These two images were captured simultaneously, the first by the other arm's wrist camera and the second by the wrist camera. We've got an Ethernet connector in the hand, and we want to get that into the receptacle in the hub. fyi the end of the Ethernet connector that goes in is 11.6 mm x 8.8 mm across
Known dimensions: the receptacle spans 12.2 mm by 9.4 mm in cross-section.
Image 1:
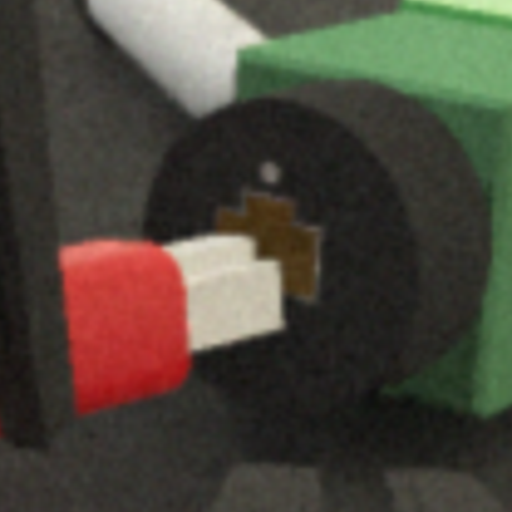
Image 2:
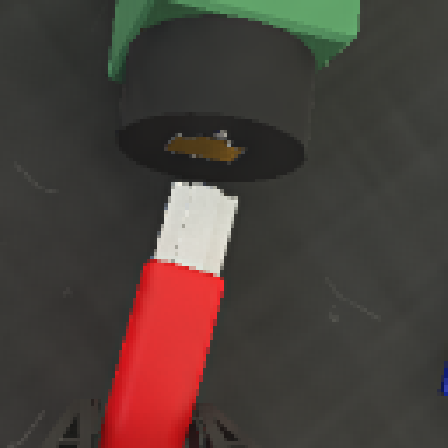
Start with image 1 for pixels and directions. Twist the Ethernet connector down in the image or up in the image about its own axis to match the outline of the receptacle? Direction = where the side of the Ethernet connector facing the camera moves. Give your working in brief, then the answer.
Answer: Across its tip, its midline runs from (235, 247) to (240, 333)
Matched to the receptacle, that would run from (241, 248) to (234, 332)
So it's rolled about 10° up in the image
Final answer: down
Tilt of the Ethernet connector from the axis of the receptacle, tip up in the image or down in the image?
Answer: down
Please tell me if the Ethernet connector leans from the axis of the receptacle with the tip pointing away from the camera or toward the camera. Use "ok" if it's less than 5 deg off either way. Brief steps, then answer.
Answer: If it were straight, the Ethernet connector would be seen about 35° from end-on
It's seen about 42° from end-on
Its rear end leans 42 - 35 = 7° away from the camera, so its tip points toward the camera
Final answer: toward
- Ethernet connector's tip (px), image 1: (237, 290)
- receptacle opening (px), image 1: (265, 253)
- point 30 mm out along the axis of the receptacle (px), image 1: (97, 310)
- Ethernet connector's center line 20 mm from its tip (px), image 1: (101, 323)
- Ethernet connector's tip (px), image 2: (203, 195)
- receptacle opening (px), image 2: (204, 149)
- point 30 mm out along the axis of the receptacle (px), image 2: (185, 317)
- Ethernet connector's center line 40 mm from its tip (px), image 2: (148, 412)
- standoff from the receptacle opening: 7.4 mm
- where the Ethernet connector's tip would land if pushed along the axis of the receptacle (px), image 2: (208, 154)
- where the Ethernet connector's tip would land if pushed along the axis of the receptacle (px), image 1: (276, 276)
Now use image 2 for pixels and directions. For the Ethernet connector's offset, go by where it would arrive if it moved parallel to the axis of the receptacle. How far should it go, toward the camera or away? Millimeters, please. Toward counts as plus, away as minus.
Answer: +2.5 mm
